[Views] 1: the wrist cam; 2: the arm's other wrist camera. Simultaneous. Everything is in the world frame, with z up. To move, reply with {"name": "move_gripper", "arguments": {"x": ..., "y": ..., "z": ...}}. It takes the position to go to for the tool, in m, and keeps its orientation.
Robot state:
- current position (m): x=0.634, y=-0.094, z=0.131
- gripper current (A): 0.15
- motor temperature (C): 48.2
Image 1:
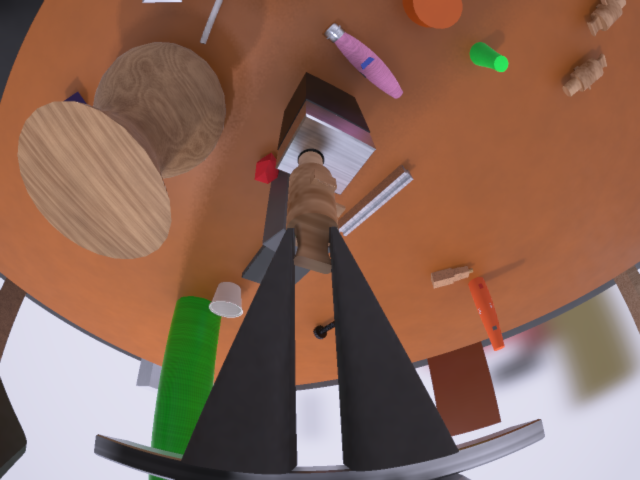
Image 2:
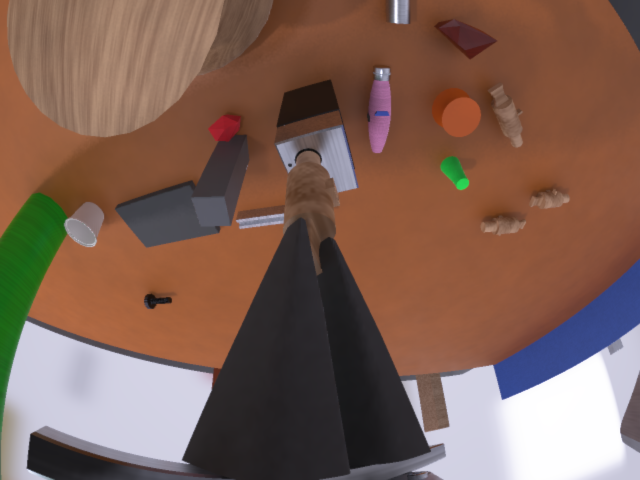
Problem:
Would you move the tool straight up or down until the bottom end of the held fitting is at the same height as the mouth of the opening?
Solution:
{"name": "move_gripper", "arguments": {"x": 0.634, "y": -0.094, "z": 0.129}}
